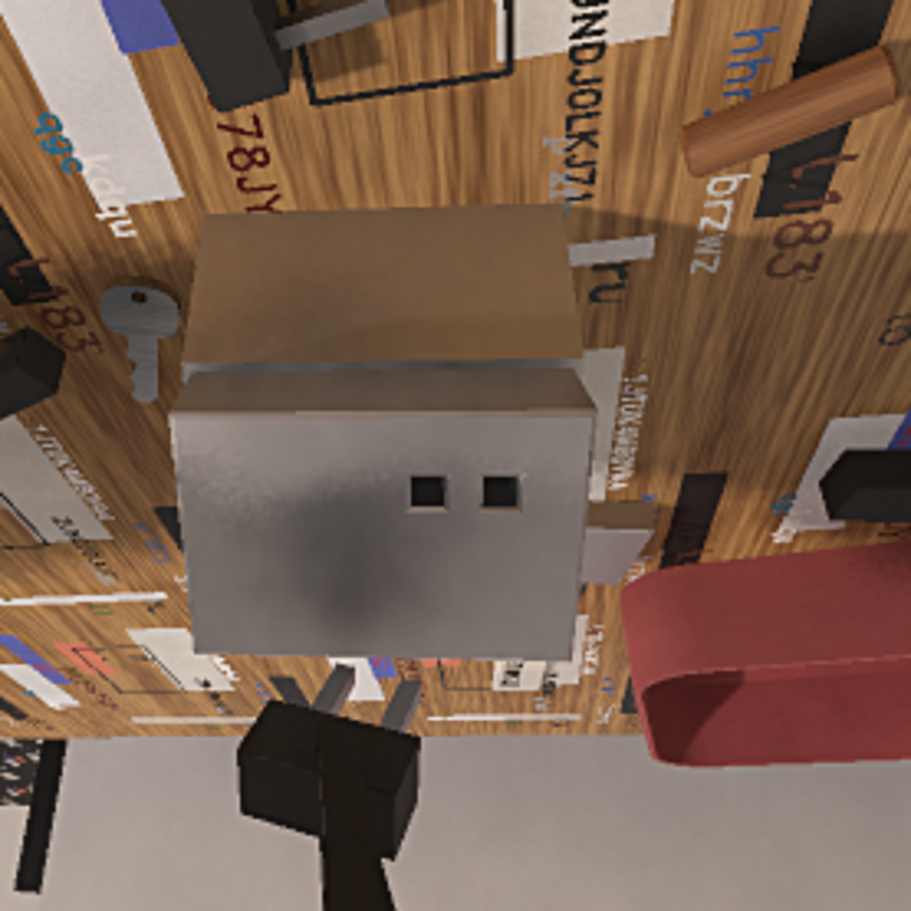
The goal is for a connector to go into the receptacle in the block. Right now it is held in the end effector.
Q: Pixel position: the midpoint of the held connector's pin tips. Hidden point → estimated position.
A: [378, 680]

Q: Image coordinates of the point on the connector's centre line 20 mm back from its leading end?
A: [340, 755]

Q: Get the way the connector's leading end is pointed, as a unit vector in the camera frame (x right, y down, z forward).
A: [0.39, -0.39, 0.83]

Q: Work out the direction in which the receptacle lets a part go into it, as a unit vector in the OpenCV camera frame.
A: [0.10, -0.41, 0.90]

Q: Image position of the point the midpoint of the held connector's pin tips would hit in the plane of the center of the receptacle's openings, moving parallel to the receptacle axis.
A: [378, 655]

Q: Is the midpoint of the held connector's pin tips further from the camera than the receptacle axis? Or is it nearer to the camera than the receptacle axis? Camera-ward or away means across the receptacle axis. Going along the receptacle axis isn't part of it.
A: further

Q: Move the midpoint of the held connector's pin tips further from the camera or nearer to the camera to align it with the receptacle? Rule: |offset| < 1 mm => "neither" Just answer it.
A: nearer

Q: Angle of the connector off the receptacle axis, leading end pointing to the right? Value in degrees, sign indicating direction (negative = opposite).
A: +17

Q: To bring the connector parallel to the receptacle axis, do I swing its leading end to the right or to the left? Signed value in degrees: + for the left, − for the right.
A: +17

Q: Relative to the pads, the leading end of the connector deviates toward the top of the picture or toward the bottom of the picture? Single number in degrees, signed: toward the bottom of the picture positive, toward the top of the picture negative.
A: 0

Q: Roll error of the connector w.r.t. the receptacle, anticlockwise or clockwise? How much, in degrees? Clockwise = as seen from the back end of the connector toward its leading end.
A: 1° clockwise

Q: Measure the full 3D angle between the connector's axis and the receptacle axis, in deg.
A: 17
